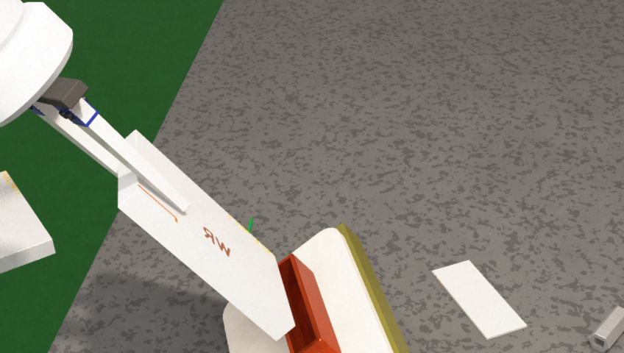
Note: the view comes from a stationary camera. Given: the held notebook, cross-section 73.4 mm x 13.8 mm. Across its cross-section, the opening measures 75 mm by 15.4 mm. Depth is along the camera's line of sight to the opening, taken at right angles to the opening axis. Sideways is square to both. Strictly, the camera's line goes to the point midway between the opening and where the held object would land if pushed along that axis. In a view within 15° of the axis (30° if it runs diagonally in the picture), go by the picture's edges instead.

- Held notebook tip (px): (275, 296)
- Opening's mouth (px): (292, 303)
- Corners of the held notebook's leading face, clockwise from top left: (258, 270), (275, 256), (295, 326), (276, 341)
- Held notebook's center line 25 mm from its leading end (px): (247, 271)
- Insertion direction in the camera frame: [0.59, 0.60, 0.54]
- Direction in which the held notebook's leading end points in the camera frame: [0.63, 0.63, 0.45]
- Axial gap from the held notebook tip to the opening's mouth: 9.2 mm
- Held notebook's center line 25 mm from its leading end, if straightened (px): (249, 273)
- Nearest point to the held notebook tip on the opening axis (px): (282, 294)
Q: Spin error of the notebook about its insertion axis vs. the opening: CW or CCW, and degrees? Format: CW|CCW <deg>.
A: CCW 2
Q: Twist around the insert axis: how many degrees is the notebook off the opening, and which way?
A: 2°, counterclockwise
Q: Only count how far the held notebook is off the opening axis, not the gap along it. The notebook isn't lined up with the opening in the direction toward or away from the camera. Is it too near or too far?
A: Too far
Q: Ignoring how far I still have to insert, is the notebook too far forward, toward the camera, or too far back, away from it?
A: It's too far back.
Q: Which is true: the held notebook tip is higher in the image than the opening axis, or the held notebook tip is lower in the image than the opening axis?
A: Lower
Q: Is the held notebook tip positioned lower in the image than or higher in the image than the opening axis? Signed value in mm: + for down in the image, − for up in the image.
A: 3.1
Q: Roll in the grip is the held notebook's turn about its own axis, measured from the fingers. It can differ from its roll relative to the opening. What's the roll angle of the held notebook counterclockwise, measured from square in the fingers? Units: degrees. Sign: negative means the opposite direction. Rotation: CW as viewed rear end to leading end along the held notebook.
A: -28
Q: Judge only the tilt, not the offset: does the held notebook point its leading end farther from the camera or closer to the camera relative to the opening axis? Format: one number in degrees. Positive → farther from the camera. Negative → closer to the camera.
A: -6
